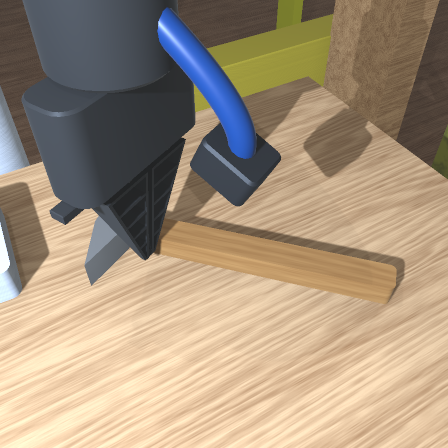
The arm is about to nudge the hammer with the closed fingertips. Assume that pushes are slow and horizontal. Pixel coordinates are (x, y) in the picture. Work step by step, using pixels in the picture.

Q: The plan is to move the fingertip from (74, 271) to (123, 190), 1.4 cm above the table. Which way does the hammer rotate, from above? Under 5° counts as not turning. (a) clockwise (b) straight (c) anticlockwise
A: Center of mass: (136, 225)
Looking along the push, its line passes 2.3 cm left of the center of mass.
The fingertip meets that side 75° from head-on, so it slides along it, and the force ends up near the center of mass.
Answer: b
